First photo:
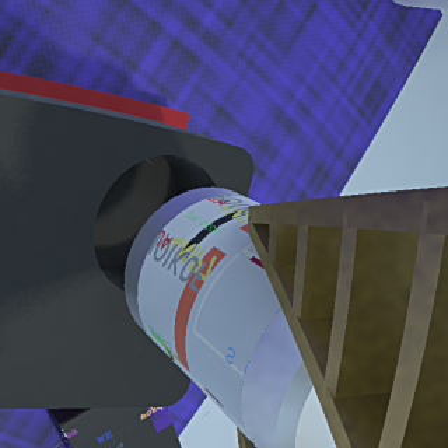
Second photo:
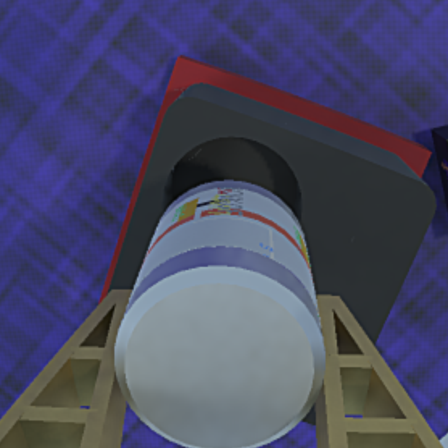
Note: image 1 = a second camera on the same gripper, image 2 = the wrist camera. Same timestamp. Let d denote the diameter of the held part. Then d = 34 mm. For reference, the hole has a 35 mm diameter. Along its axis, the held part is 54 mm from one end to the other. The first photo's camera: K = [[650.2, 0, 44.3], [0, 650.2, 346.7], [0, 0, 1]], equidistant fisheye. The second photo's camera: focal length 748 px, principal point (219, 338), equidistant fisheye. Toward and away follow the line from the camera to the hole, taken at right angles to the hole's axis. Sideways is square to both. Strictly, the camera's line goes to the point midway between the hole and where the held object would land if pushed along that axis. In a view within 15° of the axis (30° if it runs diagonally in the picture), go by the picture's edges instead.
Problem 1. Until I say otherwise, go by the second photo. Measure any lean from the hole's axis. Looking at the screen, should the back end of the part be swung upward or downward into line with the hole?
upward
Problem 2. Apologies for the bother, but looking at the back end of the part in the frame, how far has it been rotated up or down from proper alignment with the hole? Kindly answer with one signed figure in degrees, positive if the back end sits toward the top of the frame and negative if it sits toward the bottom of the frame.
-2.6°
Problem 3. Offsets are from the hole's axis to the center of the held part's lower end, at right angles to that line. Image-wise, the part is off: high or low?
Low
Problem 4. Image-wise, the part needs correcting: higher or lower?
Higher
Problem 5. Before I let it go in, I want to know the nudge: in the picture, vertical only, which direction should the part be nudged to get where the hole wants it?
Up
